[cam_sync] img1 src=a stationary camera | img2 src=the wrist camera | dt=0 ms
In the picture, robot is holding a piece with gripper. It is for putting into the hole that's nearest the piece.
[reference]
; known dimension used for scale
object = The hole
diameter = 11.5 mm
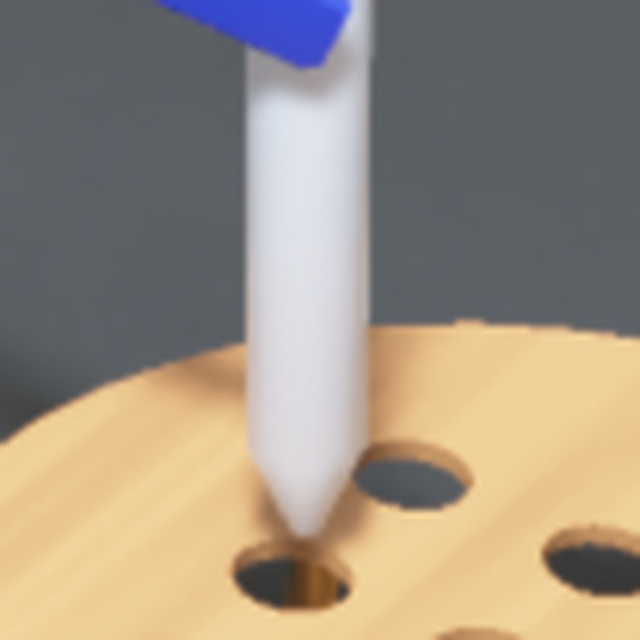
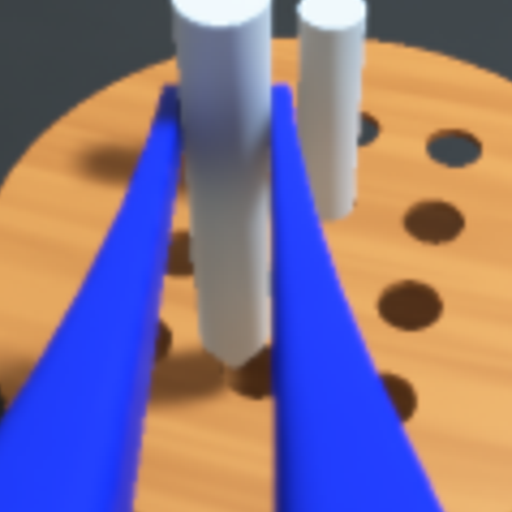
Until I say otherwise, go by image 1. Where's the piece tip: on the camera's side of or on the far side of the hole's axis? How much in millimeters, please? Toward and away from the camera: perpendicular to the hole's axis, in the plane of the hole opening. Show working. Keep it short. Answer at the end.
Image 1: bottom at x=305, y=528, hole at x=292, y=576
Image 2: bottom at x=235, y=360, hole at x=257, y=371
Let g be the gap along the axis, d the offset away from image 1's camera, and s the offset to the right in image 1
s ≈ 0.5 mm
In image 1 it looks 4.6 mm out along the axis: 0.81 g + 0.59 d = 4.6
In image 2 it looks -3.6 mm across the axis (right is positive): -0.99 d - 0.16 s = -3.6
Solving: g = 3.1 mm, d = 3.6 mm
Answer: 3.6 mm to the far side
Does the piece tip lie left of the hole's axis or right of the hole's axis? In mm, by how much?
0.5 mm right
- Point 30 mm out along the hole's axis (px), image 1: x=332, y=311
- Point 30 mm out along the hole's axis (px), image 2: x=255, y=252
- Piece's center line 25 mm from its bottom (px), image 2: x=231, y=276
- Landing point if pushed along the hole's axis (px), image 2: x=235, y=371
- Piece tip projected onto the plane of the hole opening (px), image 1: x=301, y=554
